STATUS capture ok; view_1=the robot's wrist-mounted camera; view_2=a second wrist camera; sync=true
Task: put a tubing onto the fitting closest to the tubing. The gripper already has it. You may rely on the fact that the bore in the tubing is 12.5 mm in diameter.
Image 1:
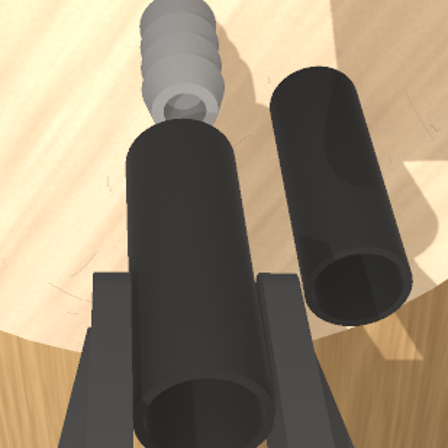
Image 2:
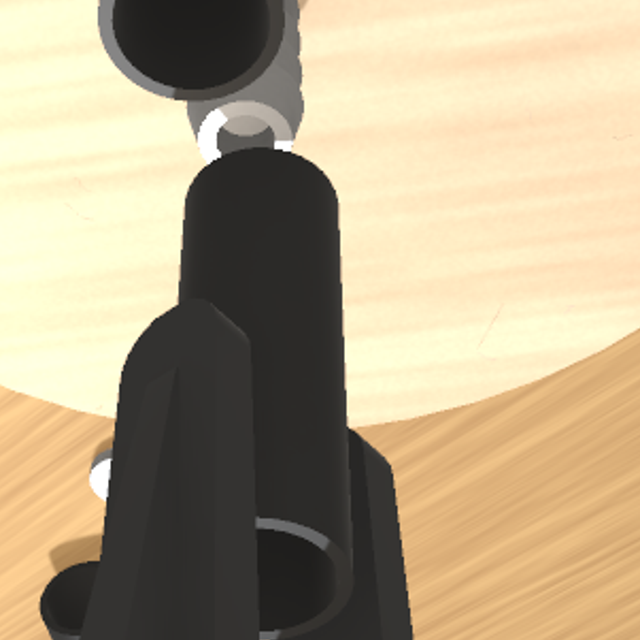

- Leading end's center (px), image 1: (180, 163)
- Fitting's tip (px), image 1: (184, 111)
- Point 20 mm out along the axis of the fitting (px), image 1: (192, 200)
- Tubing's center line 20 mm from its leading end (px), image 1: (189, 261)
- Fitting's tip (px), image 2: (245, 140)
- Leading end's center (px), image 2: (261, 208)
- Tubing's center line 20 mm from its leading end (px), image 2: (259, 353)
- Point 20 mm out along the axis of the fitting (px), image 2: (245, 270)
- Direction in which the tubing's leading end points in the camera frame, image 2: [0.01, -0.70, 0.71]
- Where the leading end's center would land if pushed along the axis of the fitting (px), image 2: (260, 141)
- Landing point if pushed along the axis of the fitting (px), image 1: (176, 117)
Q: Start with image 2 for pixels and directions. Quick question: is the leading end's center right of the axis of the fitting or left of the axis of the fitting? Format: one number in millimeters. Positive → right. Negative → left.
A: 1.5
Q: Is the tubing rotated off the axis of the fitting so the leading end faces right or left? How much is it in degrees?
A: 1° right
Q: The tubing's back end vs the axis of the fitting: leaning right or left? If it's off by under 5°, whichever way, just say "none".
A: none
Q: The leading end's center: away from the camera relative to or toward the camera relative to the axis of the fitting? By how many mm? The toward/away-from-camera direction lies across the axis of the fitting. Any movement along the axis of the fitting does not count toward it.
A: 0.1 mm away
